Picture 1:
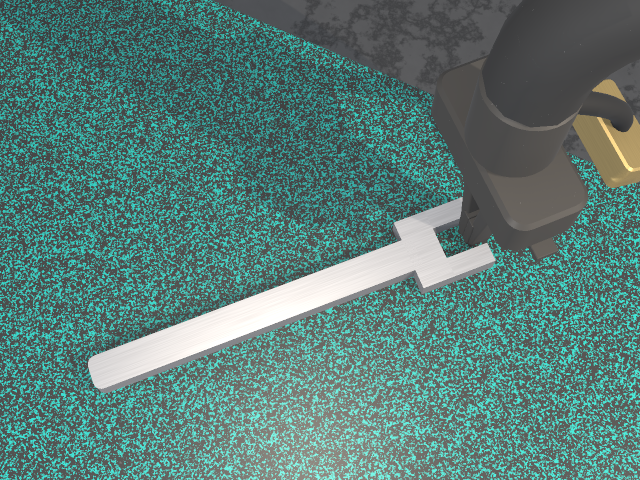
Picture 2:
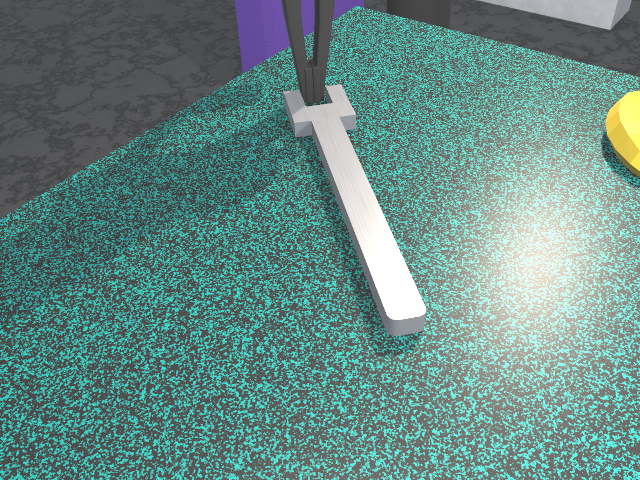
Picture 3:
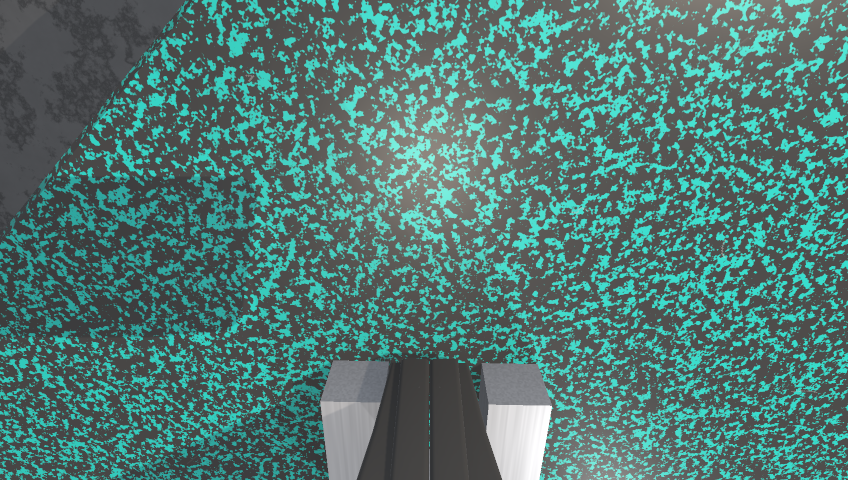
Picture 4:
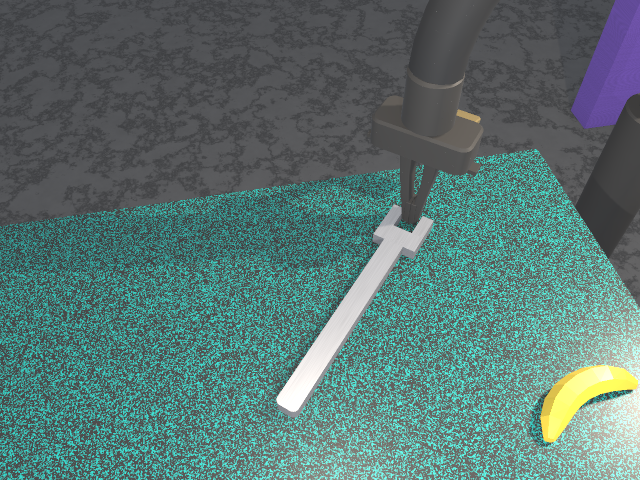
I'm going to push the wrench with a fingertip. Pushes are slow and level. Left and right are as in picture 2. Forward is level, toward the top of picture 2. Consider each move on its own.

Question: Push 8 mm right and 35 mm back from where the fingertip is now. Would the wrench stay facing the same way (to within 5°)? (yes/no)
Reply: yes

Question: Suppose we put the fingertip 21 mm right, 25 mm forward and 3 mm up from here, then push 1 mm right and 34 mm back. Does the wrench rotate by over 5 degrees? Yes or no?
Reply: No

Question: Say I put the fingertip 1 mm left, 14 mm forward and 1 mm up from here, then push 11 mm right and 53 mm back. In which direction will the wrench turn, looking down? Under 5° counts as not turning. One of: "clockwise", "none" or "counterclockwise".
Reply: none
